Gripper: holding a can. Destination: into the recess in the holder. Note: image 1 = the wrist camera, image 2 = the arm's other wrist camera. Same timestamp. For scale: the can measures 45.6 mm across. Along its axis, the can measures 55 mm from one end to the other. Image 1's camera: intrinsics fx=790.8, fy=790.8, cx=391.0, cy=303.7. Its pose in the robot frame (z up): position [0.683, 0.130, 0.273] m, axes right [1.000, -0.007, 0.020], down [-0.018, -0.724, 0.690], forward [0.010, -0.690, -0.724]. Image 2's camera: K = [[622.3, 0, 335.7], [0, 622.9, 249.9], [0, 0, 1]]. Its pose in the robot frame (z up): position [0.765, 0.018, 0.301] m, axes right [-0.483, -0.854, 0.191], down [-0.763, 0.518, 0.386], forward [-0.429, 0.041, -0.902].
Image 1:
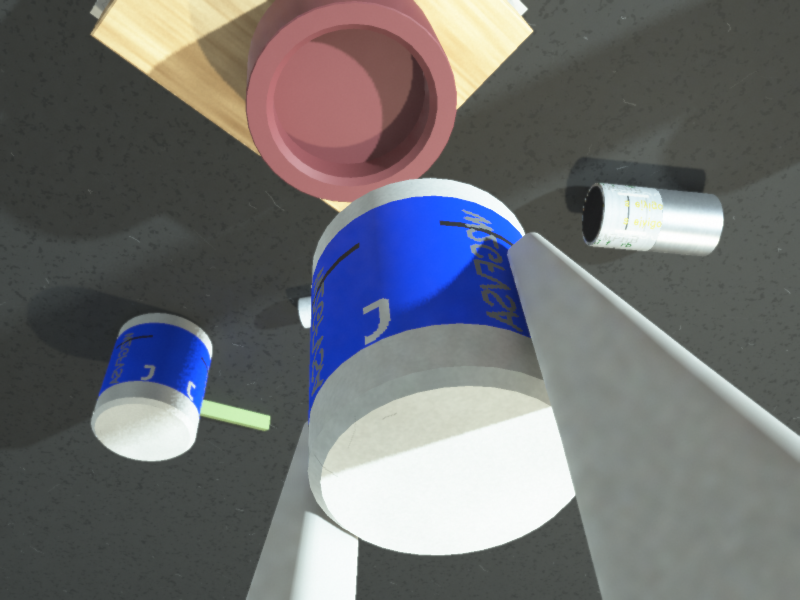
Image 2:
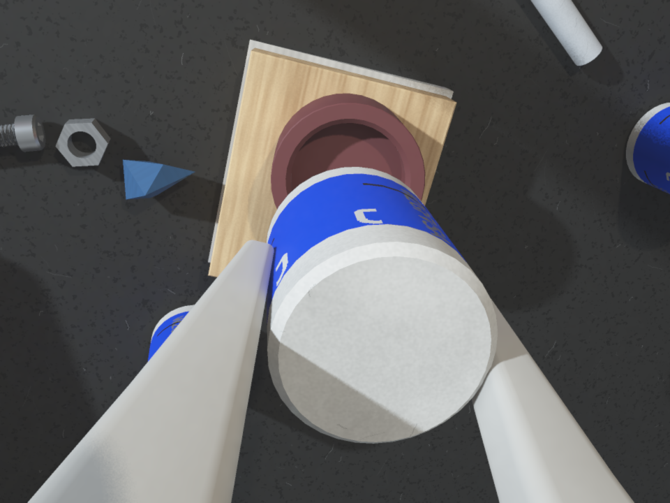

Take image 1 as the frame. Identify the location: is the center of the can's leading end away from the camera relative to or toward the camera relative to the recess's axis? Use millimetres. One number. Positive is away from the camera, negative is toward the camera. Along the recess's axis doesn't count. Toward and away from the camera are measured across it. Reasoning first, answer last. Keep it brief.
Image 1: leading end at (420, 267), recess at (352, 110)
Image 2: leading end at (349, 245), recess at (348, 181)
Let g be the gap along the axis, d the offset away from image 1's camera, and s the offset to the right in image 1
s ≈ 7.4 mm
In image 1 it looks 34.3 mm out along the axis: 0.4 g + 0.91 d - 0.03 s = 34.3
In image 2 it looks 16.9 mm out along the axis: 0.26 g - 0.42 d - 0.87 s = 16.9
Solving: g = 88.3 mm, d = -0.9 mm
Final answer: -0.9
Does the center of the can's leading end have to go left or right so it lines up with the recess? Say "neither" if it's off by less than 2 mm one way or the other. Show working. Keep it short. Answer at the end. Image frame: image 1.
Leading end at (420, 267), recess at (352, 110)
Gap along the axis ≈ 87.3 mm
Pushed straight in, it lands at (376, 102)
Its miss has a component of 24.7 px right
Scale that way ≈ 3.35 px/mm
Offset = 24.7 / 3.35 = 7.4 mm
Final answer: left
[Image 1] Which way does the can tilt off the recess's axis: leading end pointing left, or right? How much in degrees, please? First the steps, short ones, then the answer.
Leading end at (420, 267)
50 mm back along its center line: (449, 452)
If it were straight, that would be at (467, 443)
The difference has a component of 19.9 px left
At about 6.19 px/mm, that's 19.9 / 6.19 = 3.2 mm
Its back end leans asin(3.2 / 50) = 4° that way, so its leading end points right
Final answer: right, 4°
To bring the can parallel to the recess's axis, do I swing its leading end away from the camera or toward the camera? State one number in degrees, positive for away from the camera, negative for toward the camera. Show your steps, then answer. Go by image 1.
Leading end at (420, 267)
50 mm back along its center line: (449, 452)
If it were straight, that would be at (467, 443)
The difference has a component of 5.5 px away from the camera
At about 4.14 px/mm, that's 5.5 / 4.14 = 1.3 mm
Its back end leans asin(1.3 / 50) = 1° that way, so its leading end points toward the camera
Final answer: 1
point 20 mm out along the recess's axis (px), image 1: (358, 139)
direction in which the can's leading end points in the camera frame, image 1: [-0.06, -0.64, 0.77]
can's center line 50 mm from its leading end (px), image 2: (381, 340)
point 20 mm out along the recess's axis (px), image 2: (351, 195)
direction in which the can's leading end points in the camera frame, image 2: [-0.11, -0.39, 0.92]
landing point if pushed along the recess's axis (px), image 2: (335, 169)
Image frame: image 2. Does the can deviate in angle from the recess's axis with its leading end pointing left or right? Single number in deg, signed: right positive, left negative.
-4
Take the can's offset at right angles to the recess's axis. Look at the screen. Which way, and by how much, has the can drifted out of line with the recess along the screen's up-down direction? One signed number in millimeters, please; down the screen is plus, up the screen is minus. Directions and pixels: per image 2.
-5.1 mm
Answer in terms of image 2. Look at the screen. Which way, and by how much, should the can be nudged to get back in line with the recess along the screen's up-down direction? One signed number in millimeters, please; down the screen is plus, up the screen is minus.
+5.1 mm
